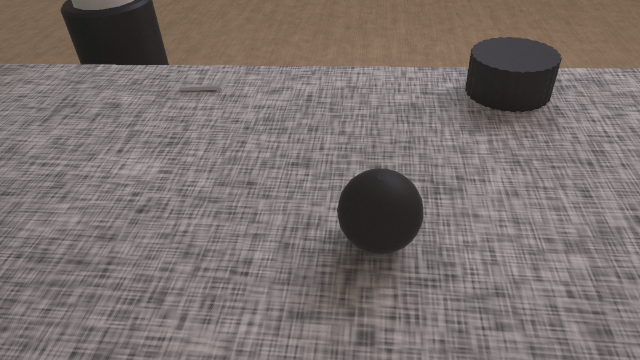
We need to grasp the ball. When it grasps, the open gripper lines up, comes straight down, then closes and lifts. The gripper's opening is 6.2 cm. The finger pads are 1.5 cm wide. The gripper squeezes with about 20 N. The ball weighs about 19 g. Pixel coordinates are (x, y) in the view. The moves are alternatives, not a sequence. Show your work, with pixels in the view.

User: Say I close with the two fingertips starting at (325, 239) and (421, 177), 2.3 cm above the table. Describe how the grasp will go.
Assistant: Way in: clear.
The fingers overlap it by 1.6 cm from their tips.
Width at the pads: 3.8 cm
Once gripped, the pads press on it about 10° from head-on.
Weight: about 19 g
Center of mass: (379, 211), 0.1 cm horizontally from the middle of where it's gripped
The pads can hold that.
Answer: It's held firmly, and lifts cleanly.

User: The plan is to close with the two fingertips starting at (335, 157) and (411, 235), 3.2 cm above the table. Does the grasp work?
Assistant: Way in: clear.
The fingers overlap it by 0.7 cm from their tips.
They meet a corner or a slope.
That's too steep for friction to hold.
Answer: No.
